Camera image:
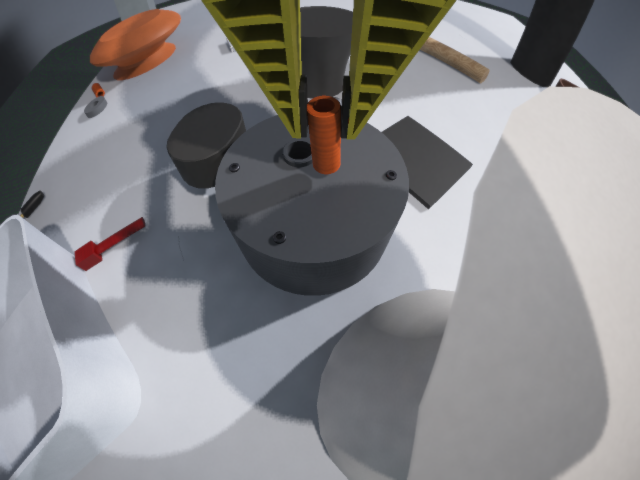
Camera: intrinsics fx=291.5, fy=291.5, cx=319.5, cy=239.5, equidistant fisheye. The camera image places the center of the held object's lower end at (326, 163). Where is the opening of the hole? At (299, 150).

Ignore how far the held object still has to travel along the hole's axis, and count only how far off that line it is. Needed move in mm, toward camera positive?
-11.5 mm

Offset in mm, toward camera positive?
11.5 mm

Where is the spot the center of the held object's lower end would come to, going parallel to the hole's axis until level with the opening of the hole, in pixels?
(326, 169)

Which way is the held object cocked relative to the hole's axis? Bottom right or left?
right

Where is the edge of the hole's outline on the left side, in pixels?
(286, 150)

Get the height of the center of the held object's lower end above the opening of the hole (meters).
0.0040 m

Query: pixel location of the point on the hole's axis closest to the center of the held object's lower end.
(299, 143)

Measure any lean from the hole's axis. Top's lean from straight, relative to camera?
3° toward the camera.

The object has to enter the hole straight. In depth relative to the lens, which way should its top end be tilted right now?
Away from the lens

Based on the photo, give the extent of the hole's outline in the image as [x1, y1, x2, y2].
[286, 140, 312, 159]

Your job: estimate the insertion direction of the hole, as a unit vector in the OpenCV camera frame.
[-0.01, 0.44, 0.90]
